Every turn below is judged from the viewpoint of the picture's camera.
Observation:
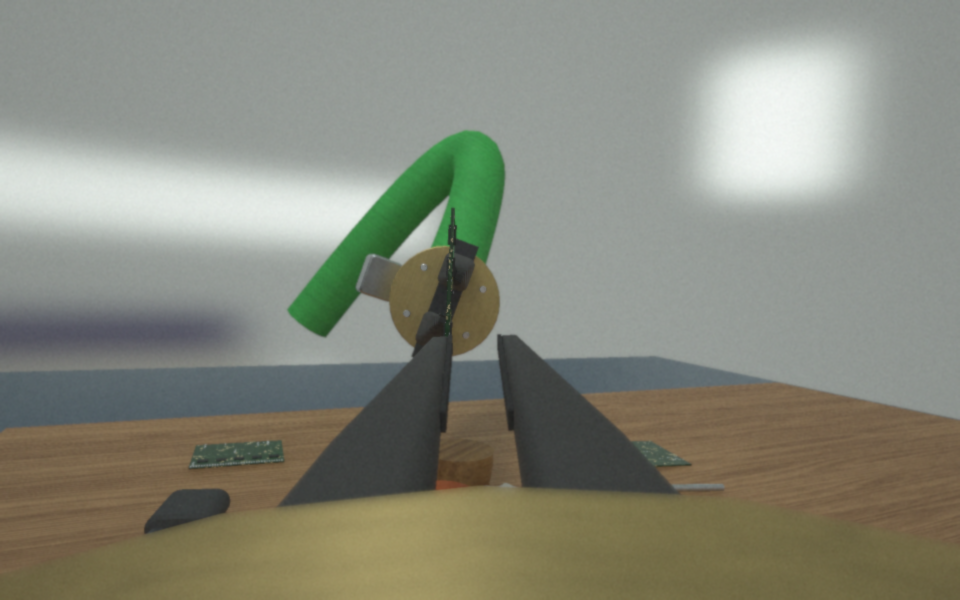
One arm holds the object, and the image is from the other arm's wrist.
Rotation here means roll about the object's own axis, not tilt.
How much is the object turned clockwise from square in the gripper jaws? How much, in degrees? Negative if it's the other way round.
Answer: -18
